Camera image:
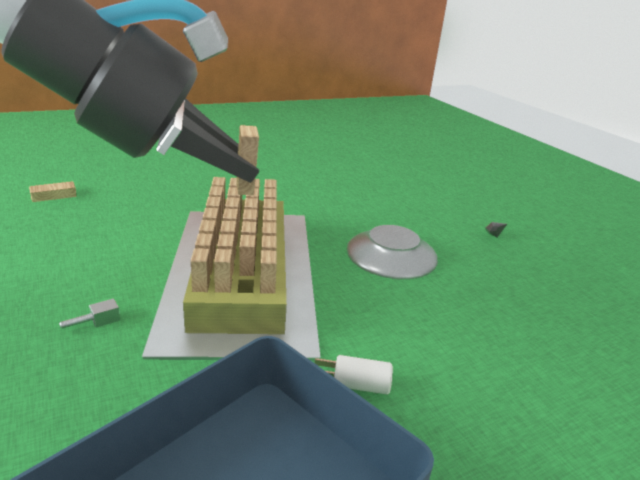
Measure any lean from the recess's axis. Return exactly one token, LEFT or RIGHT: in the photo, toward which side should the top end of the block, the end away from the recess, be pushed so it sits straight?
LEFT
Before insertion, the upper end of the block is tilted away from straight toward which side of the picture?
Right
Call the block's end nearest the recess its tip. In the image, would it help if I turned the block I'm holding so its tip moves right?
Yes
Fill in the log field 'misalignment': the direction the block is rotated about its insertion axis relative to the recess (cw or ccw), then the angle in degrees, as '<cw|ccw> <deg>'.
ccw 7
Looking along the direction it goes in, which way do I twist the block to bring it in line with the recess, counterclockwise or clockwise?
Twist it 7° clockwise.
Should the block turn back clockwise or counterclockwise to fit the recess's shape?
clockwise
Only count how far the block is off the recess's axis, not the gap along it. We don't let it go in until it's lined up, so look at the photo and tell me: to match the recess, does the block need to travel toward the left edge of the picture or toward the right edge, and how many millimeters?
Toward the right edge, 1.6 mm
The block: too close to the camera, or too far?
Too far
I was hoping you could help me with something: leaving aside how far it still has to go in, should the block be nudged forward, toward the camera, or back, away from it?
forward
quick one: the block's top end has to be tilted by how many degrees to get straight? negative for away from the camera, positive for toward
-4°
